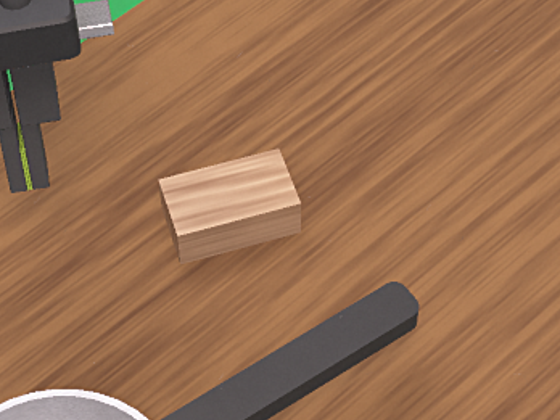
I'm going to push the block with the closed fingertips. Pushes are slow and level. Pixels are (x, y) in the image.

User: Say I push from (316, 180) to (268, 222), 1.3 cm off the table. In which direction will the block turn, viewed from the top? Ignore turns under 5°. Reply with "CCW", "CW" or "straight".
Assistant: CW
